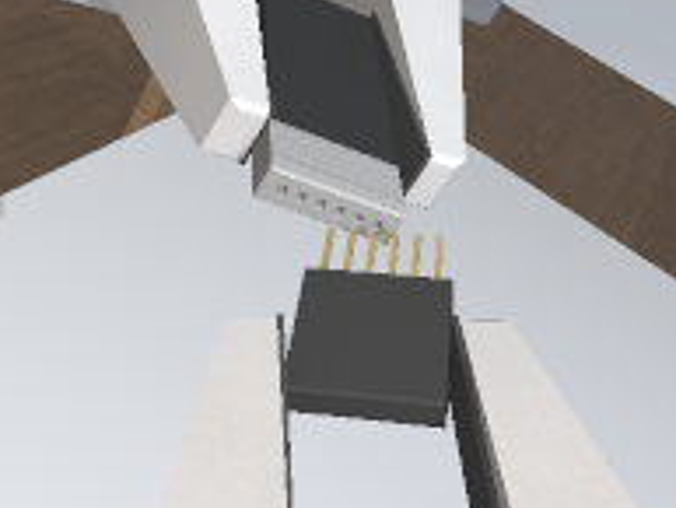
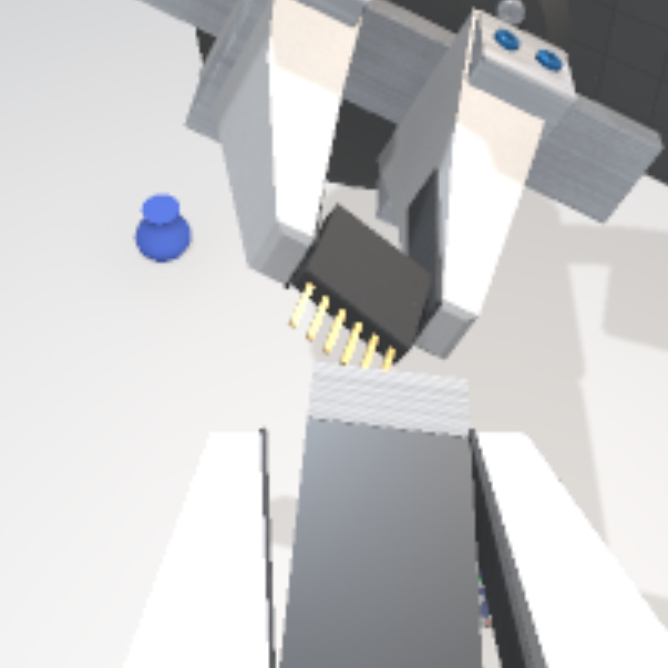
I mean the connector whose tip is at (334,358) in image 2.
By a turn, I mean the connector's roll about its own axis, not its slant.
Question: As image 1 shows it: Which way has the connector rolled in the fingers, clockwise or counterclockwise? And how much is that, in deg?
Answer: Counterclockwise, 6.2 deg
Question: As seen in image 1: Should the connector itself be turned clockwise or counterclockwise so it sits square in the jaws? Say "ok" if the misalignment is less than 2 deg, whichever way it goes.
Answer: Clockwise
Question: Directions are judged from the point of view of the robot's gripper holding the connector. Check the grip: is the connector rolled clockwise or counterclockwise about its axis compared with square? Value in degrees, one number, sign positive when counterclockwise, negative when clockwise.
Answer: 6.2
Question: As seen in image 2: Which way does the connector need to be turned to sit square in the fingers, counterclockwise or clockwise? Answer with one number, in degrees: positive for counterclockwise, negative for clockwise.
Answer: 6.2
